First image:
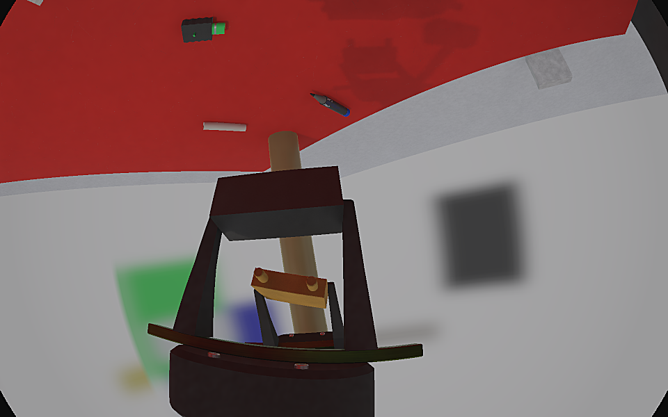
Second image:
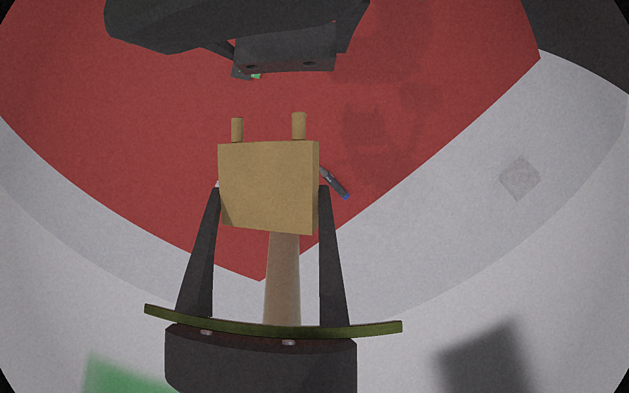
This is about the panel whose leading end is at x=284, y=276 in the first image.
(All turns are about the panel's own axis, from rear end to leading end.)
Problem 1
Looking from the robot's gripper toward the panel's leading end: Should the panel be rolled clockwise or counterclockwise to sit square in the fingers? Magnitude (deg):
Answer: clockwise, 13 deg
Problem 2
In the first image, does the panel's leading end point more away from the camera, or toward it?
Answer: toward
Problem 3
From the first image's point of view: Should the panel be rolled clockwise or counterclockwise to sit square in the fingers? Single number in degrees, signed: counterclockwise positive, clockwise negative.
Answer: 13
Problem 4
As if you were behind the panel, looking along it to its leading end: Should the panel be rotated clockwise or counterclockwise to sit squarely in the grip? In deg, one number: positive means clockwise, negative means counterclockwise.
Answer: 13
